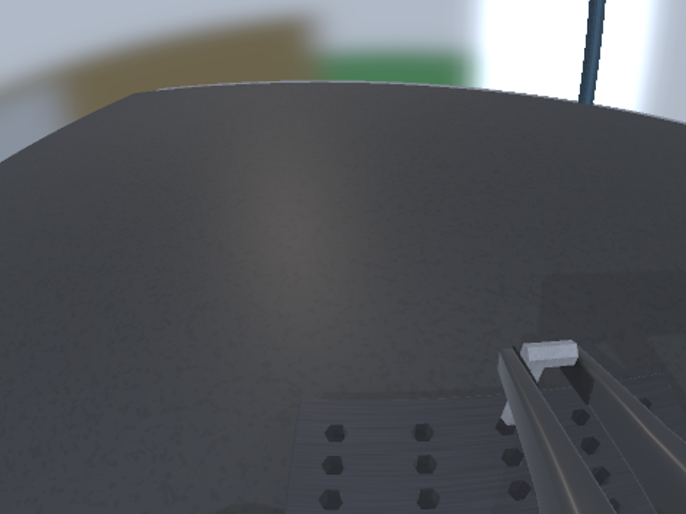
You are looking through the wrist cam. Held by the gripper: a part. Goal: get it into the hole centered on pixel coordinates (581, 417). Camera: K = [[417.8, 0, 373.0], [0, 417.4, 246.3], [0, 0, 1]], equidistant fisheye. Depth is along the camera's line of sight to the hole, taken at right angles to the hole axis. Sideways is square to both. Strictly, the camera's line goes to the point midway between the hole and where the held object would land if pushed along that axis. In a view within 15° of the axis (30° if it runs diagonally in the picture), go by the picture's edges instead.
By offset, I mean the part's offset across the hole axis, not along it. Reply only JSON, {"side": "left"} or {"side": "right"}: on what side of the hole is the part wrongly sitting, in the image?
{"side": "left"}
